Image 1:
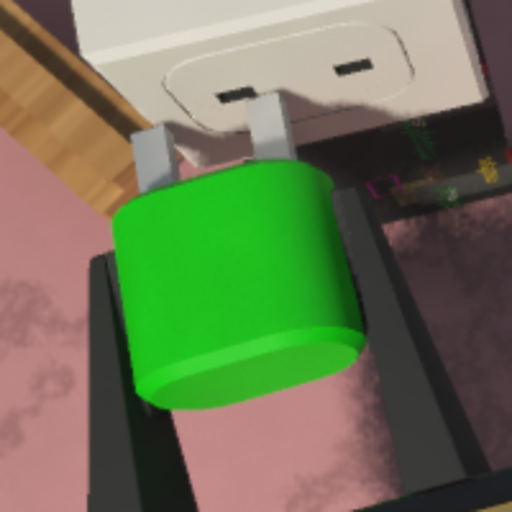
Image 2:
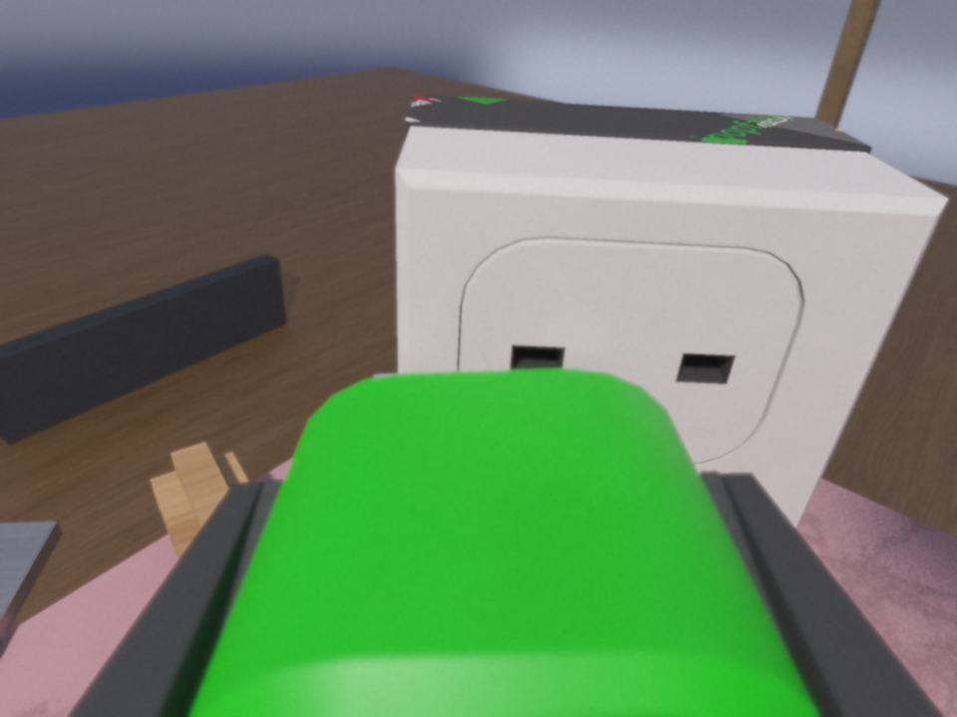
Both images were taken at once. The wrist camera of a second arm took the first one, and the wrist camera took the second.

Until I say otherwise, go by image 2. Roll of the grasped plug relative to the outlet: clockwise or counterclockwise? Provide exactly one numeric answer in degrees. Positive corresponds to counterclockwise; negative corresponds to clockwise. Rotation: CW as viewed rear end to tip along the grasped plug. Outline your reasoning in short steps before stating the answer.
Across its tip, its midline runs from [376, 385] to [594, 379]
Matched to the outlet, that would run from [375, 378] to [593, 387]
So it's rolled about 5° counterclockwise
Answer: 5

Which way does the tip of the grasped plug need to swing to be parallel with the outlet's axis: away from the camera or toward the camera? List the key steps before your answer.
Tip at [485, 382]
30 mm back along its center line: [492, 551]
If it were straight, that would be at [488, 571]
The difference has a component of 18.6 px toward the camera
At about 7.61 px/mm, that's 18.6 / 7.61 = 2.4 mm
Its rear end leans asin(2.4 / 30) = 5° that way, so its tip points away from the camera
Answer: Toward

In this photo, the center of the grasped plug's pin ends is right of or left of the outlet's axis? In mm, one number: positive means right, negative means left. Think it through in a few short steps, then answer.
Tip at [485, 382], outlet at [621, 365]
Gap along the axis ≈ 1.4 mm
Pushed straight in, it lands at [485, 376]
Its miss has a component of 136.0 px left
Scale that way ≈ 7.71 px/mm
Offset = 136.0 / 7.71 = 17.6 mm
Answer: -17.6

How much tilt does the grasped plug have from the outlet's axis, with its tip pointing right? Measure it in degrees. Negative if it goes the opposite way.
-2

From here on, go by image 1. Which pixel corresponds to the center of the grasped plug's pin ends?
[208, 115]

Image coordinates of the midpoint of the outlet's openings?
[295, 81]

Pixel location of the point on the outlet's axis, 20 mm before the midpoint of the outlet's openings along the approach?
[316, 180]

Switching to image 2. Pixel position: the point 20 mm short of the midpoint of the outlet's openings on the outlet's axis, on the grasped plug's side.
[656, 470]

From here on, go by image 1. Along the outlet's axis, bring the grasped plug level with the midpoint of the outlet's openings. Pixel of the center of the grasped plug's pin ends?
[206, 109]

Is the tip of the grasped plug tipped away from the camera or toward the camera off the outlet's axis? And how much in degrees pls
Away, 5°
